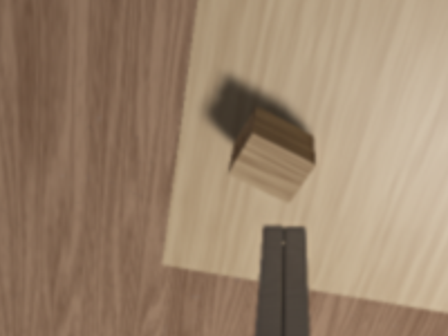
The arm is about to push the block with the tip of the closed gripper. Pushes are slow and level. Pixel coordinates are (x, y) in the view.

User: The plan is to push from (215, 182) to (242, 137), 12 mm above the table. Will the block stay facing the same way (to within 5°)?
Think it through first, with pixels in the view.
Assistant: In the view, it goes mostly up.
The center of mass is at (272, 154).
The push's line passes left of the center of mass.
Pushing up, left of the center of mass, turns it clockwise.
Answer: No.
